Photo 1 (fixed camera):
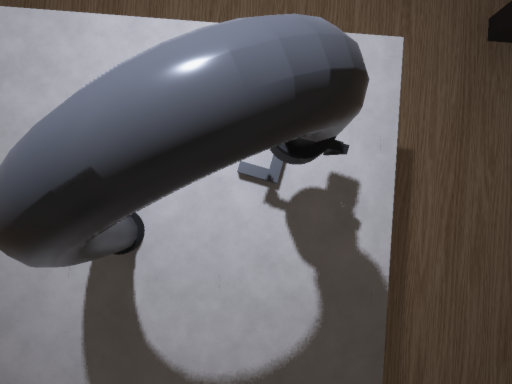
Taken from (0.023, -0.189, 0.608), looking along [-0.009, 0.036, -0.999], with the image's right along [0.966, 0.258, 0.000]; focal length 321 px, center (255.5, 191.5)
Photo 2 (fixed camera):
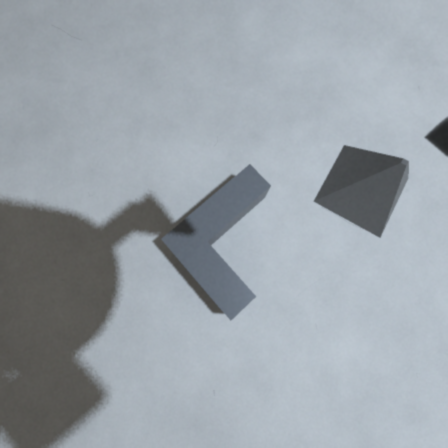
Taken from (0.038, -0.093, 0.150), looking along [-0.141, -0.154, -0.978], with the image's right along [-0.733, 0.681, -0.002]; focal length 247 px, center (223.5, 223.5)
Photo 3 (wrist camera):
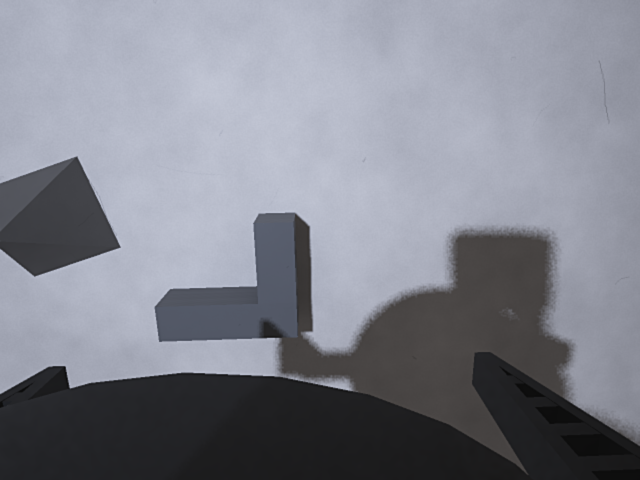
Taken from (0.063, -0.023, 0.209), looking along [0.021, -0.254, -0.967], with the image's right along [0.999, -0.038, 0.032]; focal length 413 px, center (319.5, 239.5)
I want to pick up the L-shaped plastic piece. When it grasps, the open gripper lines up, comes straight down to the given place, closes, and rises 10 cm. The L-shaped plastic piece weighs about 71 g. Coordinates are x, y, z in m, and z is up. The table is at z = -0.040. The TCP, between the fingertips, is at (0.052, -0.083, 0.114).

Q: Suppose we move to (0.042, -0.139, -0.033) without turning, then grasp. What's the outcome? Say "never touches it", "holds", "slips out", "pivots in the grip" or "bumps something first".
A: bumps something first

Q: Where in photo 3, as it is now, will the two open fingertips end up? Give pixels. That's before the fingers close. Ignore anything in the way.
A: (200, 323) and (364, 318)

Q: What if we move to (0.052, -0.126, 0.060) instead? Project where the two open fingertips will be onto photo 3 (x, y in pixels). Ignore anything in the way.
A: (162, 395) and (416, 386)
